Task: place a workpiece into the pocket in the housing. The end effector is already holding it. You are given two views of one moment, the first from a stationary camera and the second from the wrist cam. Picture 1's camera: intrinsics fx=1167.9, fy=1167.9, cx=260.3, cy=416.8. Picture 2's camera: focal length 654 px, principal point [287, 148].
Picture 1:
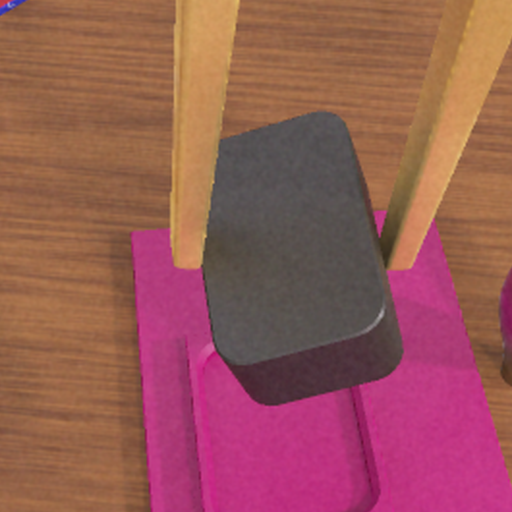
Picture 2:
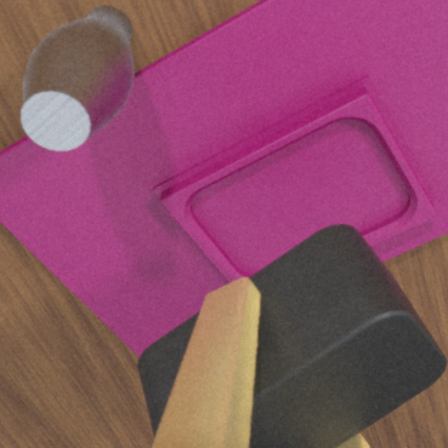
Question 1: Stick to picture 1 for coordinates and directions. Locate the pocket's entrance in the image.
[284, 423]
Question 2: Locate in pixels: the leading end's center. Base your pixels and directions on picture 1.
[307, 284]
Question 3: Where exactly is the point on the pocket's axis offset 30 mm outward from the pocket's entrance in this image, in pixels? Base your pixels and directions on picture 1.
[286, 353]
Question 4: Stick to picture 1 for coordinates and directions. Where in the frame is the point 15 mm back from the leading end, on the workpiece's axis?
[292, 255]
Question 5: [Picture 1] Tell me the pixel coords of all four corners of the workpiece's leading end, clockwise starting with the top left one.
[217, 206], [360, 165], [407, 371], [250, 411]
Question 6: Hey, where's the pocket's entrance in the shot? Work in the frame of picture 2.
[301, 209]
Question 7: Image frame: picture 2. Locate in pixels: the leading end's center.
[272, 321]
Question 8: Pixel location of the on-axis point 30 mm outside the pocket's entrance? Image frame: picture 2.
[307, 277]
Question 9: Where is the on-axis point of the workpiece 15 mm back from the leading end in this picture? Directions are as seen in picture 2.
[296, 374]
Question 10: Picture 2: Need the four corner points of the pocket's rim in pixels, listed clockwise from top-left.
[178, 205], [361, 112], [420, 213], [250, 292]
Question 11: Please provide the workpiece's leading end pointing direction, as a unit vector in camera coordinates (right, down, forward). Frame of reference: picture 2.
[-0.36, -0.60, 0.72]
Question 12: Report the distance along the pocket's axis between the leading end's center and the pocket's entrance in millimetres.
46.4 mm
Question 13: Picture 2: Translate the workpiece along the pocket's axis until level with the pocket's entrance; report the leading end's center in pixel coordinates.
[270, 206]
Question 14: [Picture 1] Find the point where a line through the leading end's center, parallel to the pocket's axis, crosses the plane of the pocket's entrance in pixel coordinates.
[301, 399]
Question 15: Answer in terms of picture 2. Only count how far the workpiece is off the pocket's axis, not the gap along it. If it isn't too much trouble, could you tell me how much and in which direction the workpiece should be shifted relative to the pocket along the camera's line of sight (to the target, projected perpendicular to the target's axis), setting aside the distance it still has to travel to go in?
1.6 mm away from the camera
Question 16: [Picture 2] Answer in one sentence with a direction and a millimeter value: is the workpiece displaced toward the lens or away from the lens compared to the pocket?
It is displaced 1.6 mm toward the lens.
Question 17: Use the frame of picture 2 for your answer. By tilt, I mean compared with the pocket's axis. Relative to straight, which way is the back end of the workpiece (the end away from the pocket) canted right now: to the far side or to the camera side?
Far side
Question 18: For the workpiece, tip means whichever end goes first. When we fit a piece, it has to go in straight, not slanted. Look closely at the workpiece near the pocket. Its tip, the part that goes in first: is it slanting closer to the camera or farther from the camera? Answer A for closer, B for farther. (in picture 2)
A
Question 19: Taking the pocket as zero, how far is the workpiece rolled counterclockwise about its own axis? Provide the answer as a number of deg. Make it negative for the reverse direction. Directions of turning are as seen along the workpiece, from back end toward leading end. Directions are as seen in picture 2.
0
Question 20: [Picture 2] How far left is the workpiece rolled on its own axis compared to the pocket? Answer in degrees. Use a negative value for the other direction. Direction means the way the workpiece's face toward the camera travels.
0
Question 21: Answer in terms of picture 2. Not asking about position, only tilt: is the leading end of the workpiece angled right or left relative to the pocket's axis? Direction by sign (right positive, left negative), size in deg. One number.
-19
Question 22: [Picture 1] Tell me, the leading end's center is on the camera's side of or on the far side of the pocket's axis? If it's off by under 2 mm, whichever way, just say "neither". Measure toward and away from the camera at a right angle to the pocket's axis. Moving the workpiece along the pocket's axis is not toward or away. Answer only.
far side
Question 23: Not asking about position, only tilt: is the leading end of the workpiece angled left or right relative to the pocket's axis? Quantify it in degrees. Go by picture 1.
14° right
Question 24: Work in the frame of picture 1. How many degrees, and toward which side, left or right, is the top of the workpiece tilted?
14 degrees, left
